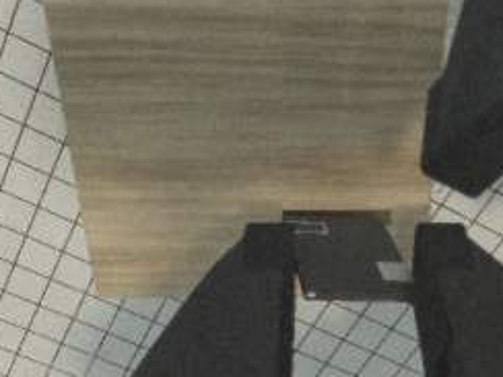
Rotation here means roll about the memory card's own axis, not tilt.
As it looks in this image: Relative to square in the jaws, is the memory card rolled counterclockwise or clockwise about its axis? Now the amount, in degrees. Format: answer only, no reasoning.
9° clockwise
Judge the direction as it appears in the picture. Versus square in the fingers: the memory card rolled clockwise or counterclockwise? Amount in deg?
9° clockwise
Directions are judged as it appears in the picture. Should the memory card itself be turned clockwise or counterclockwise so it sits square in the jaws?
counterclockwise
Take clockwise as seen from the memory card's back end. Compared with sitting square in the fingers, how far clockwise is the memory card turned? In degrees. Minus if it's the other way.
9
